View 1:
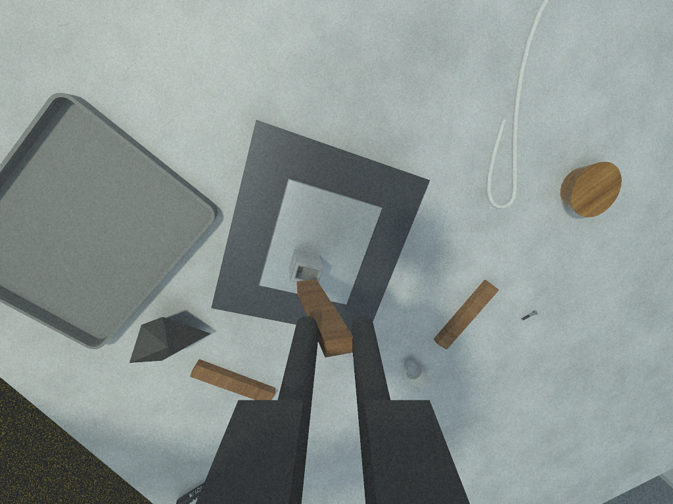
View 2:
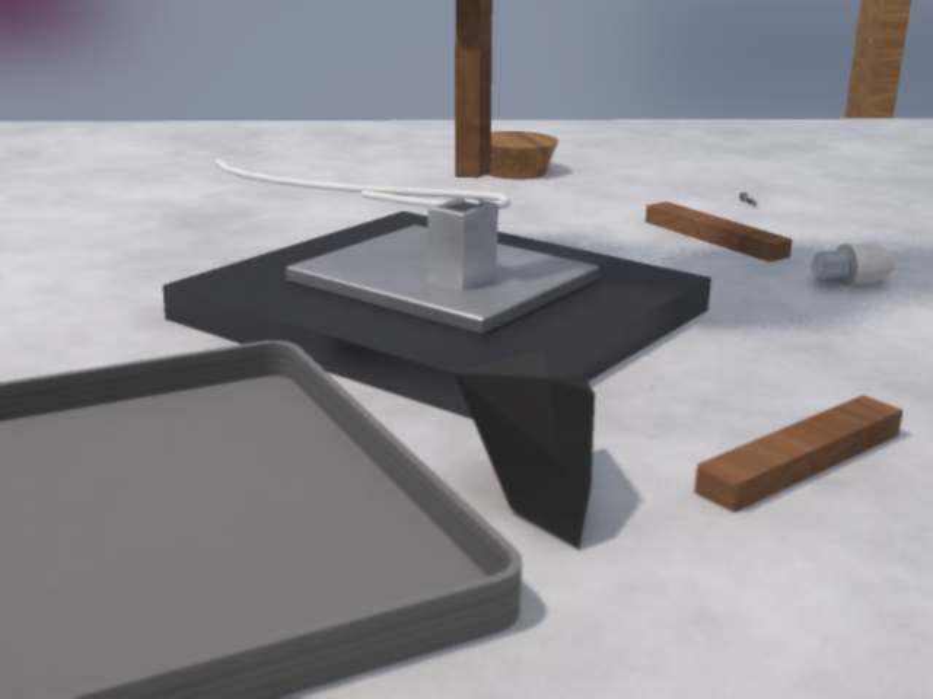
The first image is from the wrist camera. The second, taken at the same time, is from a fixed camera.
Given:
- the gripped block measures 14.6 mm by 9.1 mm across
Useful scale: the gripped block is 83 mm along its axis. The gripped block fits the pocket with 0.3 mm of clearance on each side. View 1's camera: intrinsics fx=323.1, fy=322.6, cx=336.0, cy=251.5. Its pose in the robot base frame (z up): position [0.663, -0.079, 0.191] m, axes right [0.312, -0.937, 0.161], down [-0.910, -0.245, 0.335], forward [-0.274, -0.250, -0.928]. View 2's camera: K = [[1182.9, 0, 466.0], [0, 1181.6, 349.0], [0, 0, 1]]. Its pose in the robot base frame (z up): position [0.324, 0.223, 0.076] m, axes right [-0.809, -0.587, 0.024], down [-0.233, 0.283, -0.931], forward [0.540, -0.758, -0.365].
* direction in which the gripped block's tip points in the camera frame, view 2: [-0.01, 0.97, 0.24]
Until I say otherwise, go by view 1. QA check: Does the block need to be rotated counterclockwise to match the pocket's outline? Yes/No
No
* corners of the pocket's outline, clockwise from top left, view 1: [298, 266], [318, 271], [314, 282], [295, 278]
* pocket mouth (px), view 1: [306, 274]
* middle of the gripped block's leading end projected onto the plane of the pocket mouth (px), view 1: [305, 279]
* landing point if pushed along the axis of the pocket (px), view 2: [472, 206]
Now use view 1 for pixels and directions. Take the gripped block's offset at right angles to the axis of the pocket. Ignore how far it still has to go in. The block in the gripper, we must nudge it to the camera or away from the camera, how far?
To the camera, 3.5 mm.
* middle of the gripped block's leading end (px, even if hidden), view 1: [306, 285]
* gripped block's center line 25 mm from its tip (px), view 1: [314, 299]
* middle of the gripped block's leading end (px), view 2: [472, 176]
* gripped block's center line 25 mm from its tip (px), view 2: [473, 106]
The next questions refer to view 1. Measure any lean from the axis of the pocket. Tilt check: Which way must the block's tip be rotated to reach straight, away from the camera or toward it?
The tip must be rotated 2° toward the camera.
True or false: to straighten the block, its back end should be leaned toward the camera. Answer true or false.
false
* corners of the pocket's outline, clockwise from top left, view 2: [440, 206], [465, 199], [486, 203], [462, 211]
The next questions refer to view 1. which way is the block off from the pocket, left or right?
left
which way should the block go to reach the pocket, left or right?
right
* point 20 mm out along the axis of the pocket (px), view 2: [464, 151]
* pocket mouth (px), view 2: [463, 205]
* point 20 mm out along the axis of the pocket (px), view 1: [309, 286]
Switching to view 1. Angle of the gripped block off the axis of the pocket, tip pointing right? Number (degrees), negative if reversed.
-7
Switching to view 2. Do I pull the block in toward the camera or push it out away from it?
Push it out away from the camera, 2.1 mm.
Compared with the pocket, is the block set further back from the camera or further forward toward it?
Further forward
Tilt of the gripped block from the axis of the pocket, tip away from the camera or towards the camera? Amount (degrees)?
8 deg towards
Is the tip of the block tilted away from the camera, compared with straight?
No
